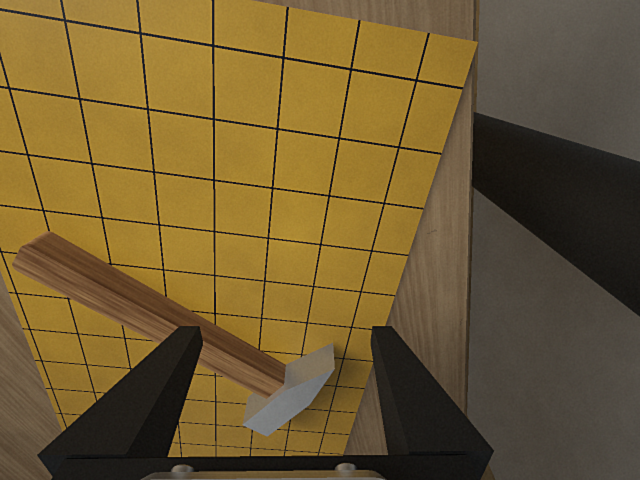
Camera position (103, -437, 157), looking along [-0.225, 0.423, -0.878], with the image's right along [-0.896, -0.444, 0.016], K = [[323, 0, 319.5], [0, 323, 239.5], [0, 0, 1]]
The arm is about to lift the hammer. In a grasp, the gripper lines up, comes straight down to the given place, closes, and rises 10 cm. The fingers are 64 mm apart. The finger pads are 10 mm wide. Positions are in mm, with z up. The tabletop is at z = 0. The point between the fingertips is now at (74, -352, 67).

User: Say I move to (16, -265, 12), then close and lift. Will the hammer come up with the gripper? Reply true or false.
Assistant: false

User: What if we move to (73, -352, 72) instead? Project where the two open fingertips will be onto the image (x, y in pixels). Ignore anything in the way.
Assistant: (198, 345) and (374, 344)

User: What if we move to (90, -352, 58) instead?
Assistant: (166, 304) and (331, 304)
